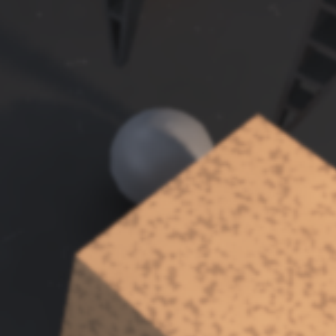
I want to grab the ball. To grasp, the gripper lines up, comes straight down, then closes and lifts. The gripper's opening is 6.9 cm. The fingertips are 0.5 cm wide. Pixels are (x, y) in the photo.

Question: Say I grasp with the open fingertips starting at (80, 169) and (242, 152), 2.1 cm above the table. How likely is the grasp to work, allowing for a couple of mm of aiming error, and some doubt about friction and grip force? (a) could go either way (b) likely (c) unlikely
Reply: b
